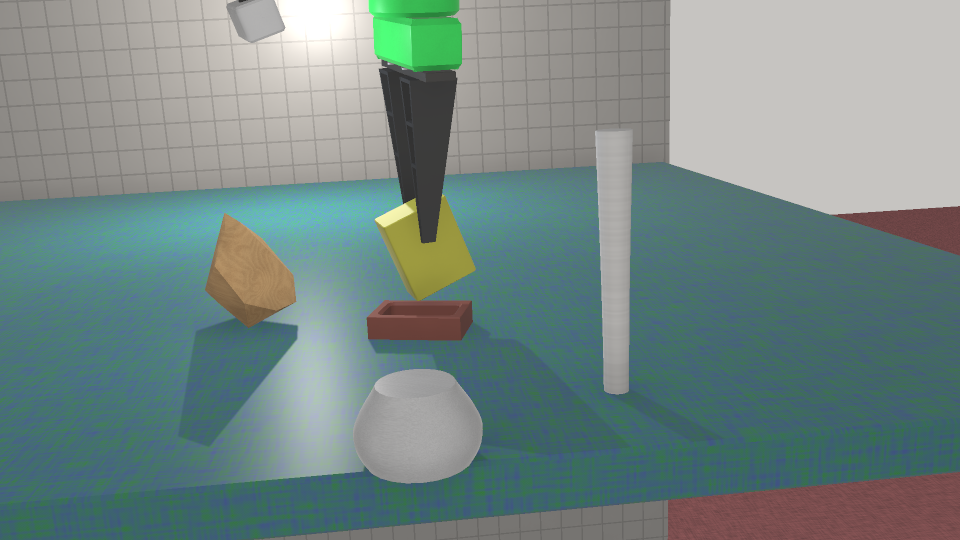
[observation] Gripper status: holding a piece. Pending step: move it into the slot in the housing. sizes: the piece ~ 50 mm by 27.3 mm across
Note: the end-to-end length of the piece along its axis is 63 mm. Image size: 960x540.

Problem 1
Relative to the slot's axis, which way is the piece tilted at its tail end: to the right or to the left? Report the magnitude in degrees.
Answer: 19° left
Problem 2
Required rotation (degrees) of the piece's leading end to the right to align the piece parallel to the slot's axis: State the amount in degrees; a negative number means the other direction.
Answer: -19
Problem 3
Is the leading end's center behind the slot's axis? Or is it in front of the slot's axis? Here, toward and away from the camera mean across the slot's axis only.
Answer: Behind
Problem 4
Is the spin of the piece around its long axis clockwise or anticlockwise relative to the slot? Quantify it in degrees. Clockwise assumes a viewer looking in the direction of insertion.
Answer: 31° anticlockwise
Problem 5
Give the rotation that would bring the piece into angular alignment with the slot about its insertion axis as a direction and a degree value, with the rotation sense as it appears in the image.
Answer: clockwise 31 deg
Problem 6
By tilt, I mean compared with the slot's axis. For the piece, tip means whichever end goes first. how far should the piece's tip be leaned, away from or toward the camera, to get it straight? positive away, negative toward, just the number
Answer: -11°
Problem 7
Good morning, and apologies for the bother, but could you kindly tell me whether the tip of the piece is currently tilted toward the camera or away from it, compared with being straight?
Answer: Away
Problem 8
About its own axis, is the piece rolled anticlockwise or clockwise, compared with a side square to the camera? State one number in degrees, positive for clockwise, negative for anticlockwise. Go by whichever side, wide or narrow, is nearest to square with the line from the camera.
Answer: -11
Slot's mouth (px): (420, 308)
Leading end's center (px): (441, 280)
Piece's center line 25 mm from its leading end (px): (428, 252)
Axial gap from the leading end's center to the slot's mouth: 13.7 mm
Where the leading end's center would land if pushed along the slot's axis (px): (442, 298)
